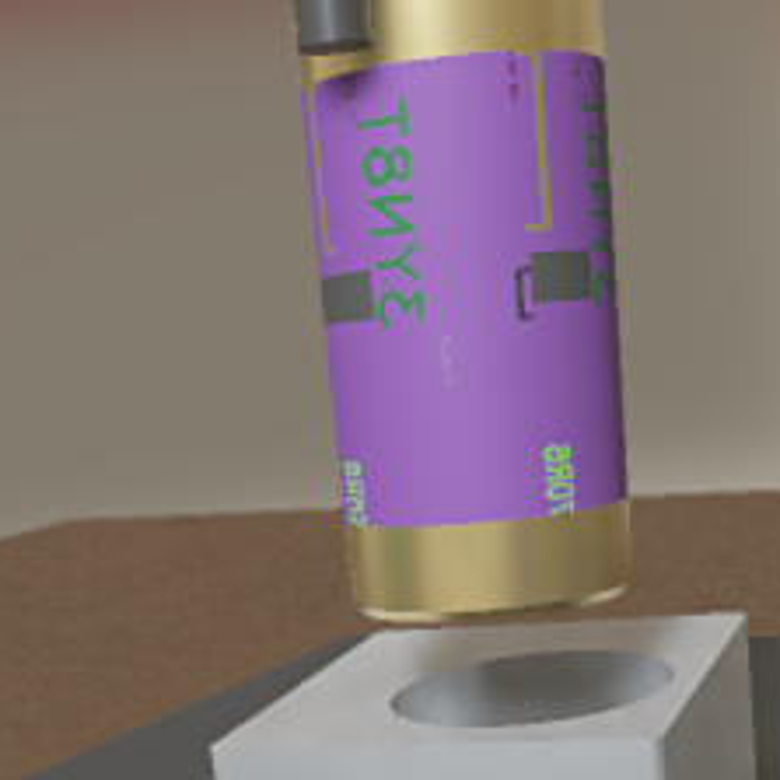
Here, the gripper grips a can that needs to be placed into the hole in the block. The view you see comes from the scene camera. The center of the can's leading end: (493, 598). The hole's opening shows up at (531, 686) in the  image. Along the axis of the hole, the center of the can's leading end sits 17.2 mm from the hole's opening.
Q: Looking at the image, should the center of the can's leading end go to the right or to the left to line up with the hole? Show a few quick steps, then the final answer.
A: Lower end at (493, 598), hole at (531, 686)
Gap along the axis ≈ 17.2 mm
Pushed straight in, it lands at (502, 686)
Its miss has a component of 28.1 px to the left
Scale that way ≈ 5.22 px/mm
Offset = 28.1 / 5.22 = 5.4 mm
So: right

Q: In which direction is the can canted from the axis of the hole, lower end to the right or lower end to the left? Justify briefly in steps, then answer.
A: Lower end at (493, 598)
50 mm back along its center line: (471, 324)
If it were straight, that would be at (462, 325)
The difference has a component of 9.1 px to the right
At about 5.54 px/mm, that's 9.1 / 5.54 = 1.6 mm
Its top leans asin(1.6 / 50) = 2° that way, so its lower end points to the left
So: left

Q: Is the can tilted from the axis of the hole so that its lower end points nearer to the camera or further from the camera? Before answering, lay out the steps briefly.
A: If it were straight, the can would be seen about 79° from end-on
It's seen about 82° from end-on
Its top leans 82 - 79 = 3° further from the camera, so its lower end points nearer to the camera
So: nearer

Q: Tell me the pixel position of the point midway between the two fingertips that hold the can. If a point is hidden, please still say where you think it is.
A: (455, 61)

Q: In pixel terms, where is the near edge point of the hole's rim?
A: (536, 723)

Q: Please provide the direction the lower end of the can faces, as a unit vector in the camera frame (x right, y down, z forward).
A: [0.09, 0.96, 0.28]

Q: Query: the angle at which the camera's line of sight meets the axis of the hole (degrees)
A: 76 degrees
